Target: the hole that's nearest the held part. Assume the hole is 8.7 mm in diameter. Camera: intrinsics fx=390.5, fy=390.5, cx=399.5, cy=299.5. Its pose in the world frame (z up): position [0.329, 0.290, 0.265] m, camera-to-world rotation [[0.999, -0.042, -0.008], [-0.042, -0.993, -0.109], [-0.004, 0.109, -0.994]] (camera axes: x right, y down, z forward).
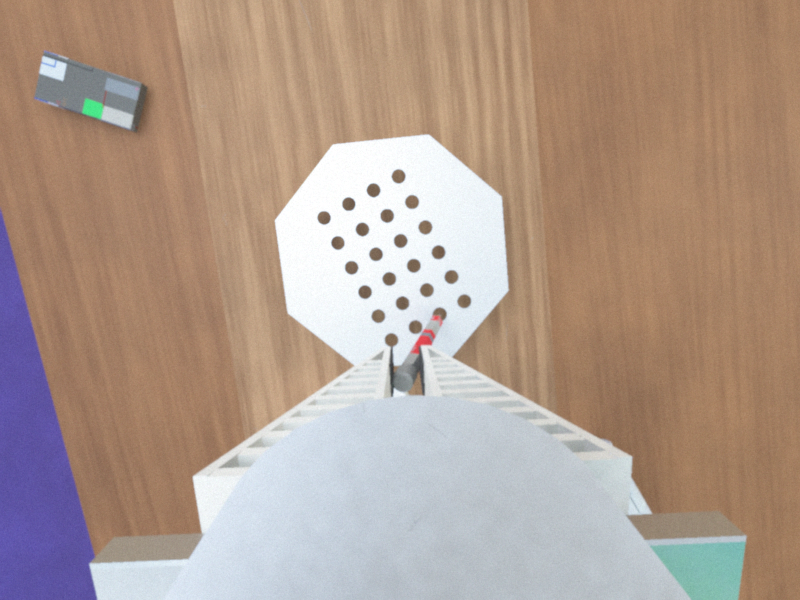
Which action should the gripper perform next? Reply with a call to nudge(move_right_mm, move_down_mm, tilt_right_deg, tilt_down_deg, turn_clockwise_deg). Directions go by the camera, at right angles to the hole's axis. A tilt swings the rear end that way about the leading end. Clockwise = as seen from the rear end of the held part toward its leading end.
nudge(0.0, -0.3, 13, -5, 0)
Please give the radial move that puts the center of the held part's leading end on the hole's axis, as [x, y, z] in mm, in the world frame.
[0.0, 0.3, 0.0]
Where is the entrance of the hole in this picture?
(439, 314)
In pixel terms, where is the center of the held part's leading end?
(439, 314)
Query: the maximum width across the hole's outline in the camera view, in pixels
14
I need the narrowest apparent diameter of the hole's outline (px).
14
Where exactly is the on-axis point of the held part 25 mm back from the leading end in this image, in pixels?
(433, 325)
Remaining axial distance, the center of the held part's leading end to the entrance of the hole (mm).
Unclear from nearly end-on: about 0 to 15 mm. A side view would help.
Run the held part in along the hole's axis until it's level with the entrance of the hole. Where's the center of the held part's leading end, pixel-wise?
(439, 314)
